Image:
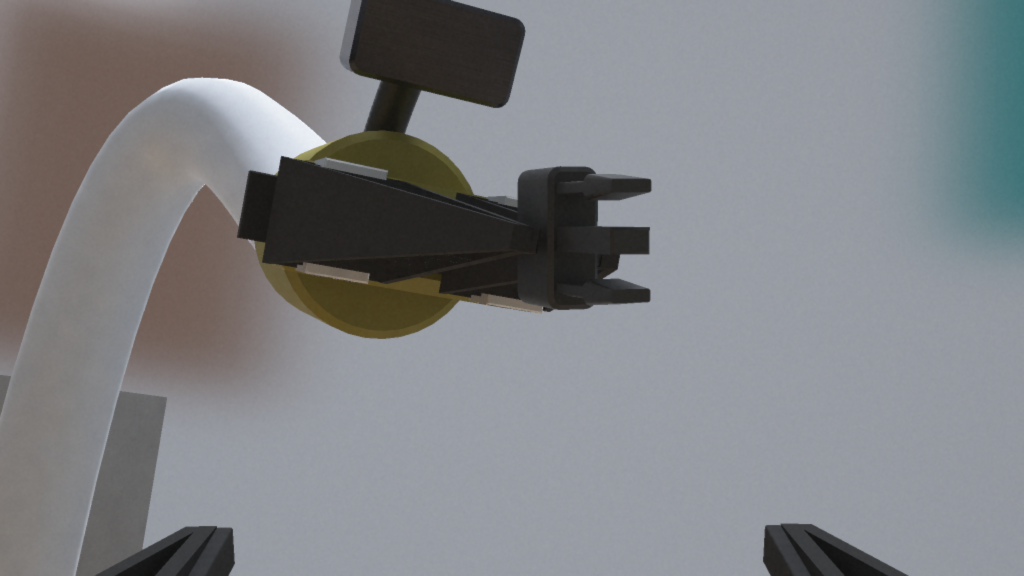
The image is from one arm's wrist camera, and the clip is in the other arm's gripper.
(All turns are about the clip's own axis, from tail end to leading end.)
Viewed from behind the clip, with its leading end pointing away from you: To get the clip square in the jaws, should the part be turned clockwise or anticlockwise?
Anticlockwise

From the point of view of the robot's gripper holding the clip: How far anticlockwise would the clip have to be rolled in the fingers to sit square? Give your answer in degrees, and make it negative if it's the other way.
11

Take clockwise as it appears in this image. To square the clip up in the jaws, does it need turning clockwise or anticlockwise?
Clockwise
